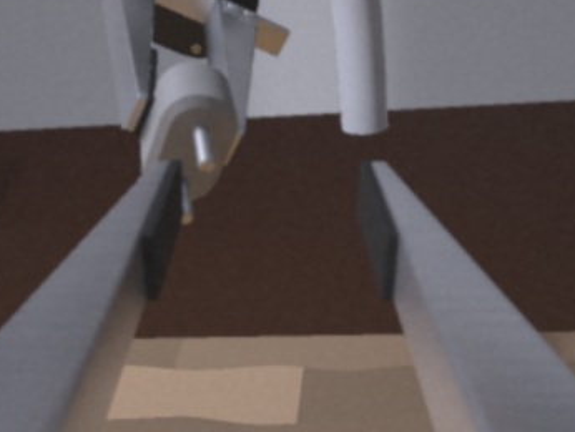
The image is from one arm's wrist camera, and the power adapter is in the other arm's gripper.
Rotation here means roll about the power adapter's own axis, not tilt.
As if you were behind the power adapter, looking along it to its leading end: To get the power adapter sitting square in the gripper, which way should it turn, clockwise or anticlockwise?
anticlockwise
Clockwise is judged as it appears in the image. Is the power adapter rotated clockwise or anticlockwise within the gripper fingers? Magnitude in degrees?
anticlockwise, 6 deg
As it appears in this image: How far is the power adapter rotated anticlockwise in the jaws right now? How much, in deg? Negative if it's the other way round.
6
